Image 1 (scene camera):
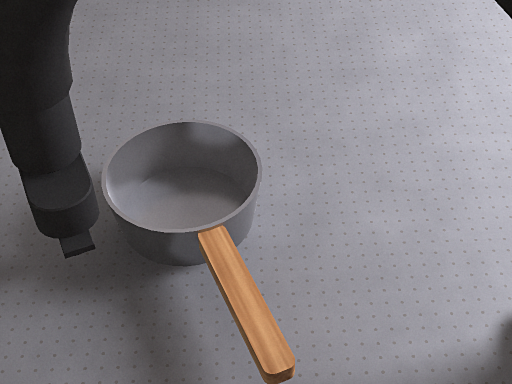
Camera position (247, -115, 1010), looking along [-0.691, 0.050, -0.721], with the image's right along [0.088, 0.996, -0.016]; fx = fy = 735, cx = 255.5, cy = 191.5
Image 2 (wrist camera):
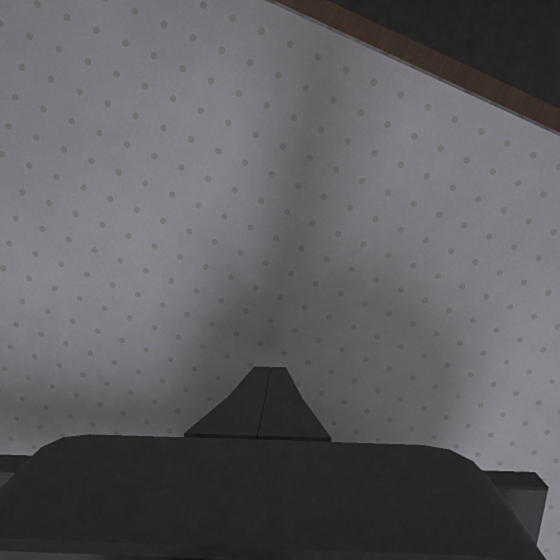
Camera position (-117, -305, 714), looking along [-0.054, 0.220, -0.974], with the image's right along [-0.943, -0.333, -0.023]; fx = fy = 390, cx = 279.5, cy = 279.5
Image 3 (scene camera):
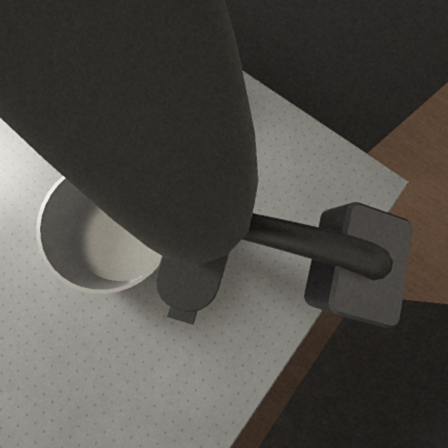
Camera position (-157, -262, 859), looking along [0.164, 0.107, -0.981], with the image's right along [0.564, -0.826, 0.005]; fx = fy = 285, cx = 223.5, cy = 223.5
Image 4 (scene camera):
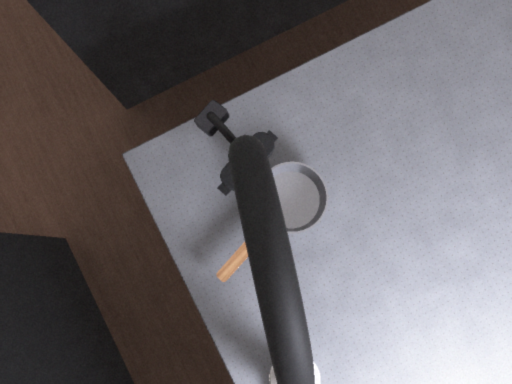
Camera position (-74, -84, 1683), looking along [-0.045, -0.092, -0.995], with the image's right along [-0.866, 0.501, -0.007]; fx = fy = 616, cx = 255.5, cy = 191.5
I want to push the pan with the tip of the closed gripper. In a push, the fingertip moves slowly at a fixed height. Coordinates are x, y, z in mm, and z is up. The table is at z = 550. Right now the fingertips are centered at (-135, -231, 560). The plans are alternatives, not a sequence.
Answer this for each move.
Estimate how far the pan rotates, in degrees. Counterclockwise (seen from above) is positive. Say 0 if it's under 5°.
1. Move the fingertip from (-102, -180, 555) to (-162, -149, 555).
-15
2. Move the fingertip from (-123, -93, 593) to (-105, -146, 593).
-24
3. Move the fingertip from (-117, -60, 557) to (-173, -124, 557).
23
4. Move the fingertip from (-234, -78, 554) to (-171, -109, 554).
-23
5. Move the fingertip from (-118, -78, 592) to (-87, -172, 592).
-42
